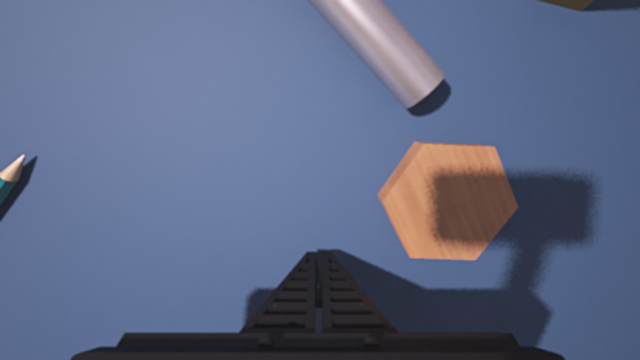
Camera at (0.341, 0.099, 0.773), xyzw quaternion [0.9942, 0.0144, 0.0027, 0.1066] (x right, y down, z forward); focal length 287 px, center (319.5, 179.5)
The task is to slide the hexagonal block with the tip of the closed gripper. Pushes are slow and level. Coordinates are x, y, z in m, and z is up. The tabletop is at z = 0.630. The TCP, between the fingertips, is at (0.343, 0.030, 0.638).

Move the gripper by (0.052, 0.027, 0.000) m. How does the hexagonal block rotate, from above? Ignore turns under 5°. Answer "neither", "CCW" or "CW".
neither
